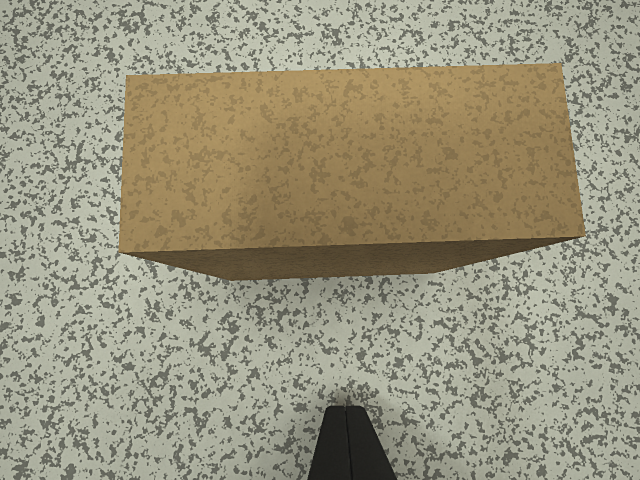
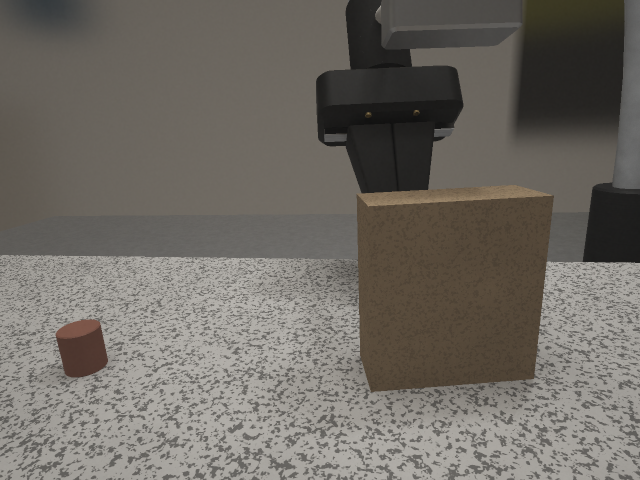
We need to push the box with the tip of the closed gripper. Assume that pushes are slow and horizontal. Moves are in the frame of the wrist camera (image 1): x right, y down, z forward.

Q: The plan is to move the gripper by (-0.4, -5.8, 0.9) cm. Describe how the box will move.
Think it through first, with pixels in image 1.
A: The push goes from (344, 411) to (332, 244).
In image 1, it goes mostly up.
The center of mass is at (336, 211). Projected to the push's height, it's at (332, 229).
The push's line passes through the center of mass.
Pushing up, through the center of mass, slides it with almost no turn.
Answer: It slides along with almost no turn.
